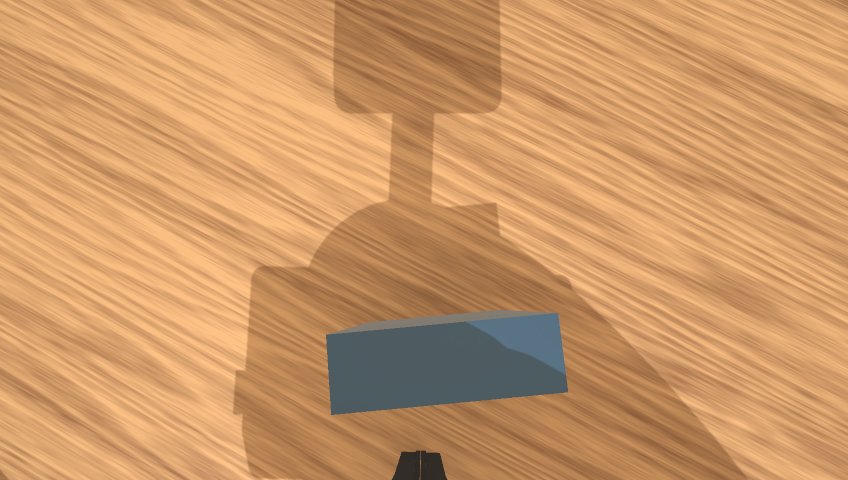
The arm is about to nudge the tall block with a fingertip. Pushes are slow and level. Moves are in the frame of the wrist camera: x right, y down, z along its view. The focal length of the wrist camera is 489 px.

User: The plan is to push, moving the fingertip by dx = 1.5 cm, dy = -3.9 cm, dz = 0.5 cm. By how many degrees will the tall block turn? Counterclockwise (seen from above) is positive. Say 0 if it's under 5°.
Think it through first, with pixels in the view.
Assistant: The push goes from (420, 470) to (466, 343).
In the view, it goes mostly up.
The center of mass is at (440, 346). Projected to the push's height, it's at (437, 338).
The push's line passes right of the center of mass.
Pushing up, right of the center of mass, turns it counterclockwise.
Answer: 19

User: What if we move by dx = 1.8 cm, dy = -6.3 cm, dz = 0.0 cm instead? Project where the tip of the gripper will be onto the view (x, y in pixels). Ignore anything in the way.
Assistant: (476, 269)
